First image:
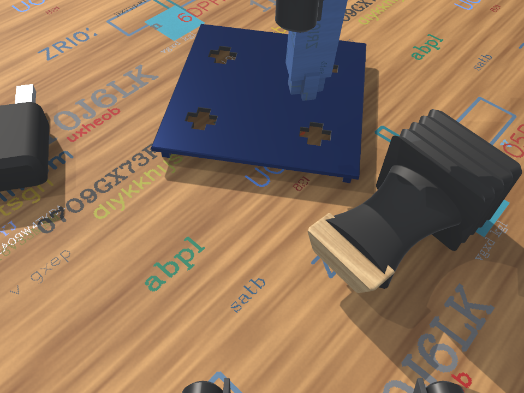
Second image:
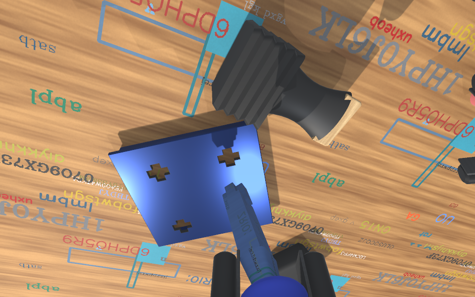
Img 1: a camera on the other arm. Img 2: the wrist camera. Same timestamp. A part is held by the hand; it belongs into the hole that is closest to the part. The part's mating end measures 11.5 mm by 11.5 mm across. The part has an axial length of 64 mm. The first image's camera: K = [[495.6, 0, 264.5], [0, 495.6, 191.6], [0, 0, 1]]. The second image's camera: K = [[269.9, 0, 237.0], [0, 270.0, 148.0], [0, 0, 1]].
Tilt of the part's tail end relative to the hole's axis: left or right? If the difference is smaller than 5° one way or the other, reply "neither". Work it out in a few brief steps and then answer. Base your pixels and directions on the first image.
Leading end at (305, 87)
20 mm back along its center line: (311, 45)
If it were straight, that would be at (311, 39)
The difference has a component of 1.6 px right
At about 3.18 px/mm, that's 1.6 / 3.18 = 0.5 mm
Its tail end leans asin(0.5 / 20) = 1° that way, so its leading end points left
Answer: neither

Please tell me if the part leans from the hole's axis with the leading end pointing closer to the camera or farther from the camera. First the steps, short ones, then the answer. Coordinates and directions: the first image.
If it were straight, the part would be seen about 50° from end-on
It's seen about 42° from end-on
Its tail end leans 50 - 42 = 8° closer to the camera, so its leading end points farther from the camera
Answer: farther

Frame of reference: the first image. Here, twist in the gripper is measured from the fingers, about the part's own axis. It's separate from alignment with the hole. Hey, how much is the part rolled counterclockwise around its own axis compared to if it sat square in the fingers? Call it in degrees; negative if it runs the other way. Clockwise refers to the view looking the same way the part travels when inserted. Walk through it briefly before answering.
Across its leading end, its midline runs from (289, 89) to (320, 86)
Square in the fingers, that would run from (290, 83) to (320, 92)
So it's rolled about 31° counterclockwise
Answer: +31

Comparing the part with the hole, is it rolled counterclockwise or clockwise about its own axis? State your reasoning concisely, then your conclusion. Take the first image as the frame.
Across its leading end, its midline runs from (289, 89) to (320, 86)
Matched to the hole, that would run from (289, 85) to (320, 90)
So it's rolled about 19° counterclockwise
Answer: counterclockwise

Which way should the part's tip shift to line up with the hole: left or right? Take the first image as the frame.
right
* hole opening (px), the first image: (315, 133)
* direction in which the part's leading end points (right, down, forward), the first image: [-0.03, 0.49, 0.87]
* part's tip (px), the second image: (234, 191)
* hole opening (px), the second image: (228, 157)
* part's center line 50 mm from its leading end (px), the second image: (265, 281)
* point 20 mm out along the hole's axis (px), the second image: (231, 180)
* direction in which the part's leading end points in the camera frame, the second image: [-0.22, -0.47, 0.85]
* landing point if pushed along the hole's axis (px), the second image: (231, 166)
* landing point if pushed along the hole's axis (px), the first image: (300, 131)
